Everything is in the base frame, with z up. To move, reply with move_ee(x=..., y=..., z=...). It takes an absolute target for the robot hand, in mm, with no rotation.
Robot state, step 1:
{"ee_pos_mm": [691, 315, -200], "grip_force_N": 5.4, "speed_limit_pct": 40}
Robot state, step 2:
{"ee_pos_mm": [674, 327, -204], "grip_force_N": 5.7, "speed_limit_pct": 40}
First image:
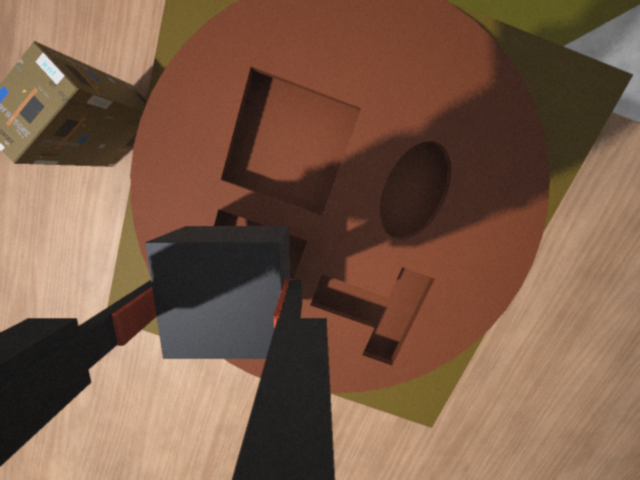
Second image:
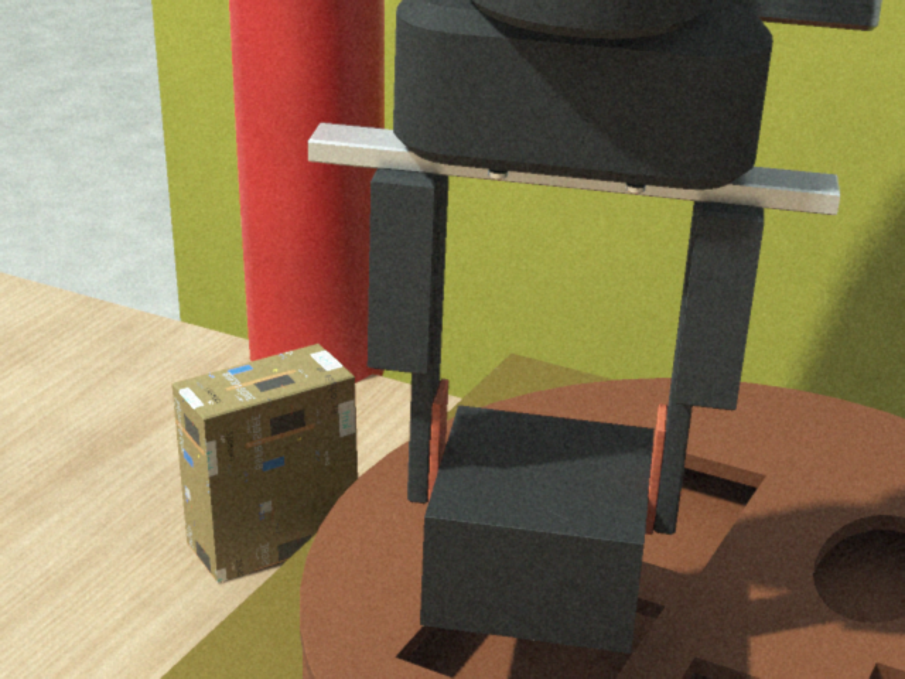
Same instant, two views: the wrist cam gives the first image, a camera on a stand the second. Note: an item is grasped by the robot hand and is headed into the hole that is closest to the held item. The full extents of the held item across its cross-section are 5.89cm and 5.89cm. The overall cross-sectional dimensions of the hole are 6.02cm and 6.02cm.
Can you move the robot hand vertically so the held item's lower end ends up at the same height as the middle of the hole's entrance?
move_ee(x=674, y=327, z=-223)

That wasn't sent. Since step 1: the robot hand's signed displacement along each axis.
[-17, 12, -4]

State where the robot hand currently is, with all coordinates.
[674, 327, -204]
